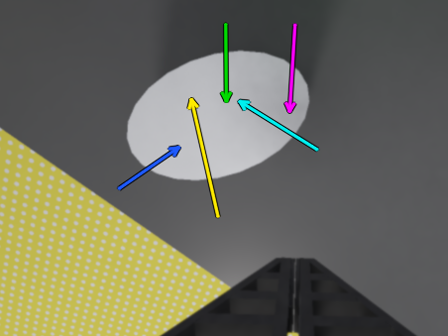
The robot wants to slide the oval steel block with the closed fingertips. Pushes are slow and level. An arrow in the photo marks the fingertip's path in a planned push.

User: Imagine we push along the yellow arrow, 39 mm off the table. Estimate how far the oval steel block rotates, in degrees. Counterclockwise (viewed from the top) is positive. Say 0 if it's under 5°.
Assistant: -30
